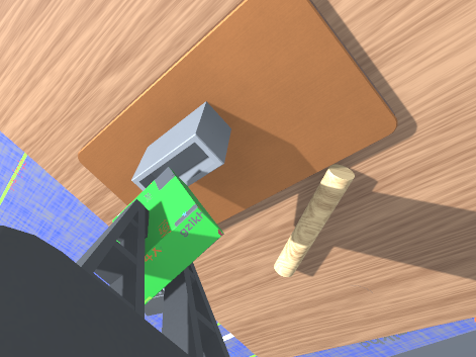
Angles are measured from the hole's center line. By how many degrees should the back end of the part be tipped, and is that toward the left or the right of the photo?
11°, toward the left.
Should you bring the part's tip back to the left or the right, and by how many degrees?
The right, 11°
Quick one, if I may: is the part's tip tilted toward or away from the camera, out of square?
Away
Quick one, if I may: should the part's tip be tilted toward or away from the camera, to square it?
Toward
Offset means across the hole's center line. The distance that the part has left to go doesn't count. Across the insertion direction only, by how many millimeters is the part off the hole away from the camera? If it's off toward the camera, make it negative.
+9.9 mm
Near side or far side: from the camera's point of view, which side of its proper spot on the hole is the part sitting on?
Far side
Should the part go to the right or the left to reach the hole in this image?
The right
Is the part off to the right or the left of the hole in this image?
The left
